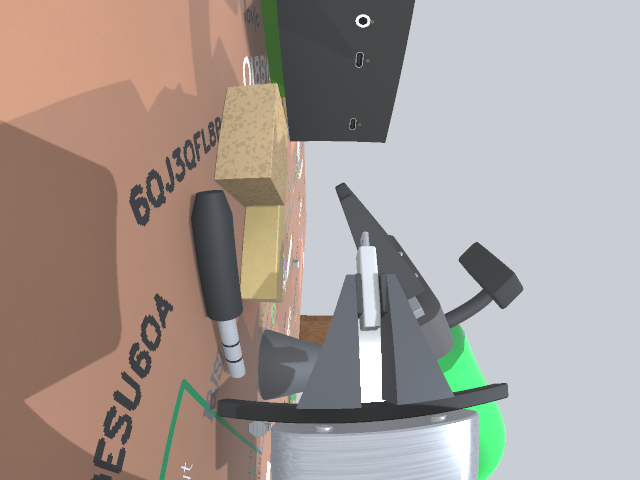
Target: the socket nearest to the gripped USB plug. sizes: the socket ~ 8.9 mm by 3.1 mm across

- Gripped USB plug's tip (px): [364, 236]
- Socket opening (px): [352, 124]
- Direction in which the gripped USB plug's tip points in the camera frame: [0.00, -0.89, 0.46]
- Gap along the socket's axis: 85 mm
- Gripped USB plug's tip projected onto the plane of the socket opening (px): [350, 109]
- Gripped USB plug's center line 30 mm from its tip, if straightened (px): [369, 308]
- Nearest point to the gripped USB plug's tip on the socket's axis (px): [365, 248]
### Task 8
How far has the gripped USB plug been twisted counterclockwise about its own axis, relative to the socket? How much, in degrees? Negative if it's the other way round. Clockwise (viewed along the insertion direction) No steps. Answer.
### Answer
0
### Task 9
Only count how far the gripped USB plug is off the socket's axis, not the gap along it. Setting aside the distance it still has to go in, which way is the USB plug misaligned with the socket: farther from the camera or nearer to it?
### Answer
Nearer
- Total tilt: 0°
